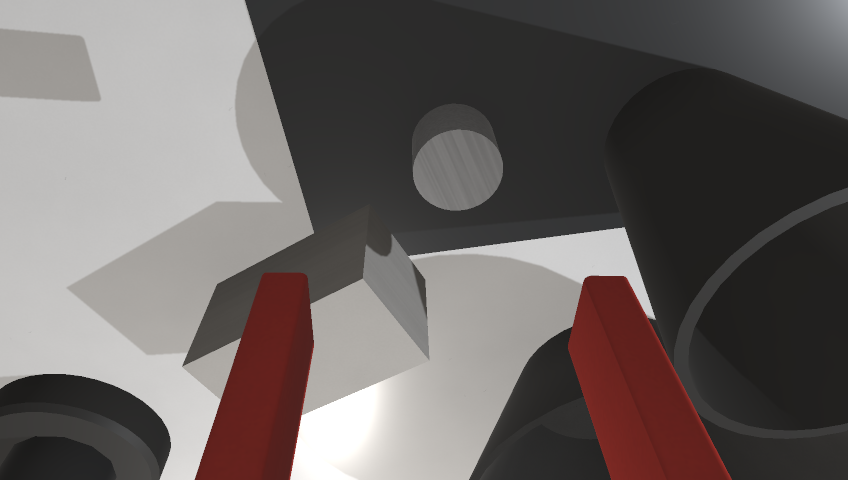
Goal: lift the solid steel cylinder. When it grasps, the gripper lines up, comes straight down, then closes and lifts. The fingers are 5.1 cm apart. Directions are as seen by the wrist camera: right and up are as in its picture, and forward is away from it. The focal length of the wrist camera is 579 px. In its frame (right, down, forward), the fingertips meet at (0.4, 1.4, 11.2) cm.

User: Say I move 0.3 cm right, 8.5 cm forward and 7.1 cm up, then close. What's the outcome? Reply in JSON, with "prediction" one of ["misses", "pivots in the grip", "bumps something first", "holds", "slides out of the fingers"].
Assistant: {"prediction": "misses"}

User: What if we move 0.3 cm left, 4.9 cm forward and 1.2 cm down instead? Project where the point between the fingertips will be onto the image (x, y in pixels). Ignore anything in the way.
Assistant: (428, 333)

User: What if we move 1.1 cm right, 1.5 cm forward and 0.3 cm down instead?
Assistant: (491, 317)

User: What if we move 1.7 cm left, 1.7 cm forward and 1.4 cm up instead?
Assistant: (366, 241)
